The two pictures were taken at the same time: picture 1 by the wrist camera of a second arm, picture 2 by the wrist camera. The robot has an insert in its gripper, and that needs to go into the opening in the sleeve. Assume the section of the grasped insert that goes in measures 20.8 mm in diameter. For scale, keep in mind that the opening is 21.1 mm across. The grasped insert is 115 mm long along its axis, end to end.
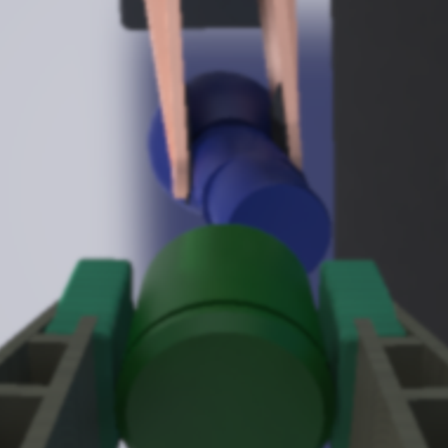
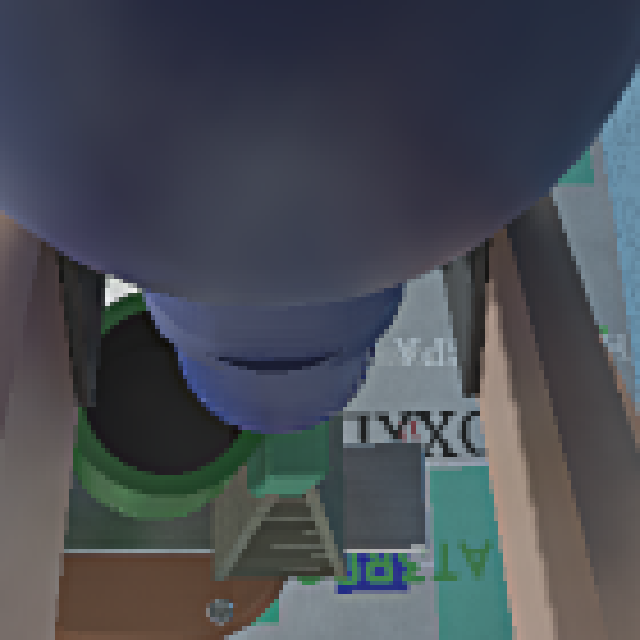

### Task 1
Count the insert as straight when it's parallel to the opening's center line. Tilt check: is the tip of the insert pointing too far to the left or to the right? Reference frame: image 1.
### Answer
right
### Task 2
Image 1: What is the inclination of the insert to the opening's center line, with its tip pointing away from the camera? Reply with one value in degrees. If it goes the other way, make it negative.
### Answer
-2
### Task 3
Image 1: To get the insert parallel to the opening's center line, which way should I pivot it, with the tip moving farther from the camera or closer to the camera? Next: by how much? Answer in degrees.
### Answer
farther, 2°
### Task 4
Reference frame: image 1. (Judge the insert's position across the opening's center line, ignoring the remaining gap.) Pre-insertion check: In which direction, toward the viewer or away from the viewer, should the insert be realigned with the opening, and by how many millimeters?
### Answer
Toward the viewer, 0.9 mm
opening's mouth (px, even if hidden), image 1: [225, 305]
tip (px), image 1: [278, 235]
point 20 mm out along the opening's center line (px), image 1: [226, 257]
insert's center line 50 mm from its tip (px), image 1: [240, 175]
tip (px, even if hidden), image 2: [276, 339]
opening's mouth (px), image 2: [166, 390]
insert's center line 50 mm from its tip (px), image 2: [271, 173]
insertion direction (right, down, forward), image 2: [-0.09, 0.32, 0.94]
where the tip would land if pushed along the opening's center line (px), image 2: [245, 390]
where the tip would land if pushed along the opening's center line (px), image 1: [290, 306]
